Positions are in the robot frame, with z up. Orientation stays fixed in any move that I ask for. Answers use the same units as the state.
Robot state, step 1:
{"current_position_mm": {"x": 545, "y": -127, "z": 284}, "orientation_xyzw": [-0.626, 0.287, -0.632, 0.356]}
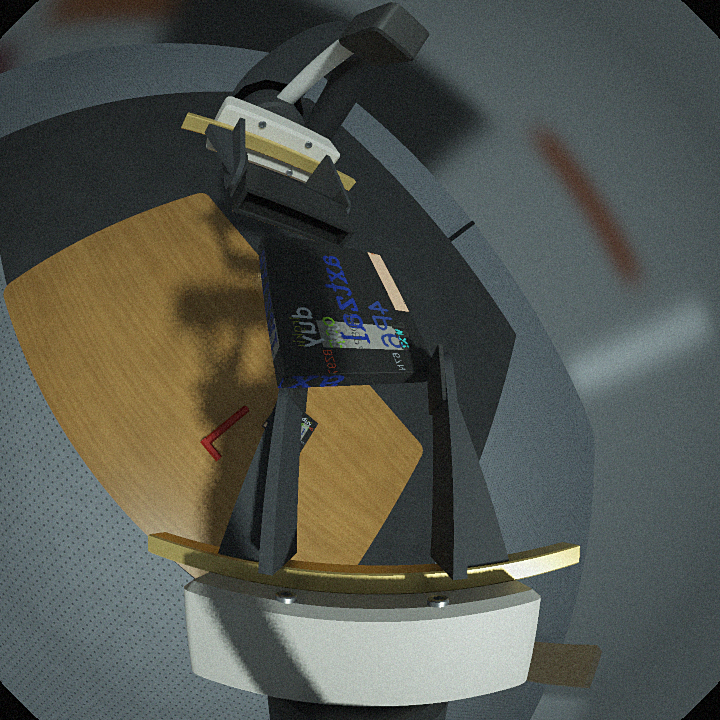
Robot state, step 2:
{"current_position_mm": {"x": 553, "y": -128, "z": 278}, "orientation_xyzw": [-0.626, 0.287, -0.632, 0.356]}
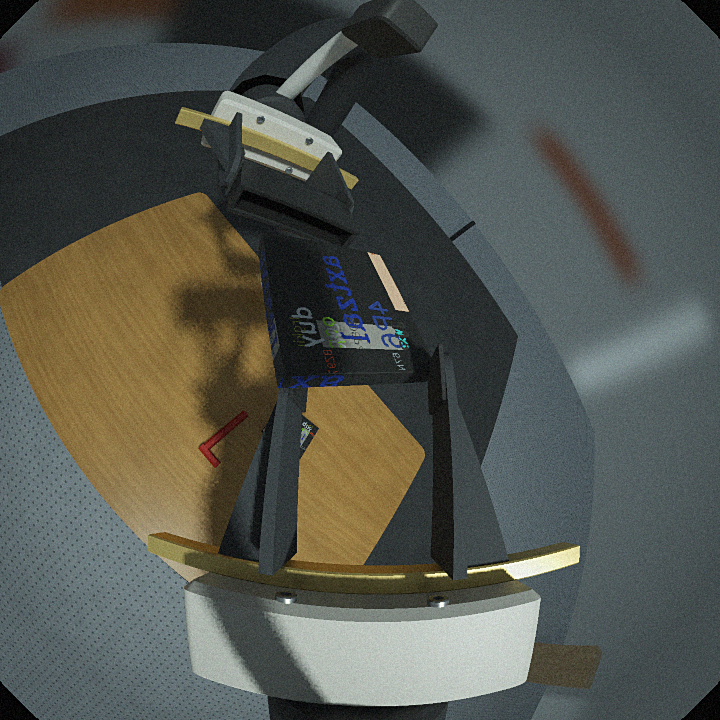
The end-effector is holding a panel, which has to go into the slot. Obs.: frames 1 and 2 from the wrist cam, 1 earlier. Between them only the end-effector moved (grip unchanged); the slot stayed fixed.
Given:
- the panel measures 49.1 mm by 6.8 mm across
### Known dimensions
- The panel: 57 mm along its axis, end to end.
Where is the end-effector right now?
{"x": 553, "y": -128, "z": 278}
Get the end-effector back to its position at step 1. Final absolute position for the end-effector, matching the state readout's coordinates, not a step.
{"x": 545, "y": -127, "z": 284}
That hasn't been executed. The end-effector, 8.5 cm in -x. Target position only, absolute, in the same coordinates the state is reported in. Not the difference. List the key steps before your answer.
Now at {"x": 553, "y": -128, "z": 278}
Move by {"x": -85, "y": 0, "z": 0}
x: 553 - 85 = 468
y: -128 + 0 = -128
z: 278 + 0 = 278
Final answer: {"x": 468, "y": -128, "z": 278}
